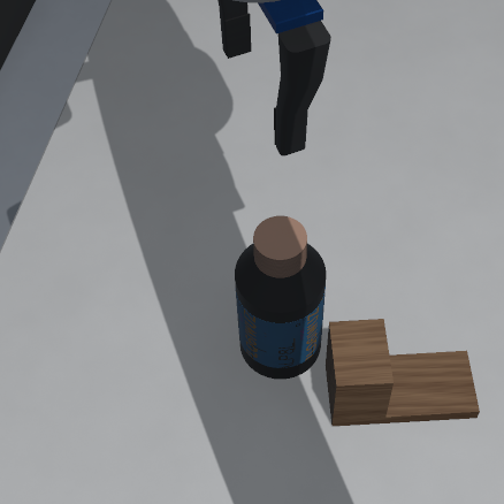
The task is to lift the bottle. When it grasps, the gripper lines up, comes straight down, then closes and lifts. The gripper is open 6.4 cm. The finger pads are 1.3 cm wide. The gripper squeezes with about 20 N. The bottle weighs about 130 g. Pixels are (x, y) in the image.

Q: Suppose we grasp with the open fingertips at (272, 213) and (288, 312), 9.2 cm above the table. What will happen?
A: It's held firmly, and lifts cleanly.
